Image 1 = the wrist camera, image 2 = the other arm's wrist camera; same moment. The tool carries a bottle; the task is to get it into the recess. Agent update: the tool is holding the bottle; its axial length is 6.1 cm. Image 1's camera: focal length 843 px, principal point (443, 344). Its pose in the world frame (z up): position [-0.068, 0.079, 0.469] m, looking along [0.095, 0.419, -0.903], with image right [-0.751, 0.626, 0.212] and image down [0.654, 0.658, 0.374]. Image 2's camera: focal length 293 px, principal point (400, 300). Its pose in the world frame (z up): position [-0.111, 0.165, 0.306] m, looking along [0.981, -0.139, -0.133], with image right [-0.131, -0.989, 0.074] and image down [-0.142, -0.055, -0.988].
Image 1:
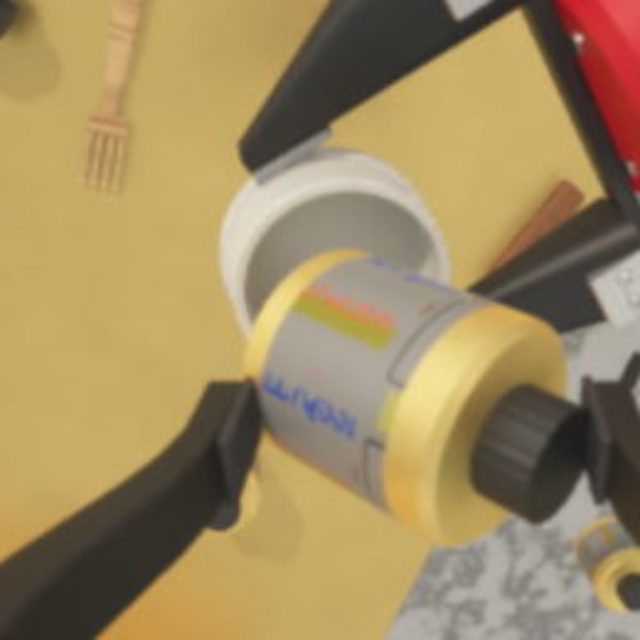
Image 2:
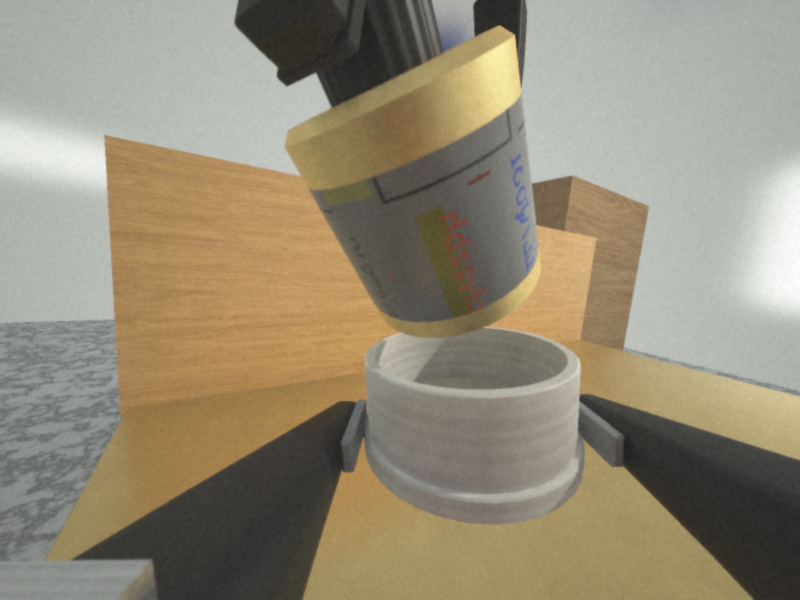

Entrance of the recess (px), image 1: (346, 288)
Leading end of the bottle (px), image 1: (319, 348)
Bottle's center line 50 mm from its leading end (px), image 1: (509, 441)
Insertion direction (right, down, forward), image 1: [-0.28, -0.45, 0.85]
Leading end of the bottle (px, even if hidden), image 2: (453, 282)
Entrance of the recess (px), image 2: (464, 348)
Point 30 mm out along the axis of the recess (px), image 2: (462, 229)
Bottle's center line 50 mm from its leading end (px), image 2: (383, 77)
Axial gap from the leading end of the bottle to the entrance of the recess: 16.2 mm
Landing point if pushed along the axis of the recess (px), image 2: (454, 337)
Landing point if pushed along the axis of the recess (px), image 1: (308, 316)
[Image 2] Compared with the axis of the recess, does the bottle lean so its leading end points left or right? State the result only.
Right
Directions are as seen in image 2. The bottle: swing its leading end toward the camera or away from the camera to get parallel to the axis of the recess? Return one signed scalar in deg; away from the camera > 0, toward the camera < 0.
-32
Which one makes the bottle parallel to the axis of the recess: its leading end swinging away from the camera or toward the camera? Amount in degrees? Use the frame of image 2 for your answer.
Toward, 32°
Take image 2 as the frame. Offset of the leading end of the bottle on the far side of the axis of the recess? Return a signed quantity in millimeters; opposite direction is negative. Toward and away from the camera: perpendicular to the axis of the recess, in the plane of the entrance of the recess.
10.7
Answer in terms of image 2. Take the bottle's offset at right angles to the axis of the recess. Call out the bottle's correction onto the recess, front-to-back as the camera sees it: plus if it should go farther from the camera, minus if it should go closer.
-10.7 mm
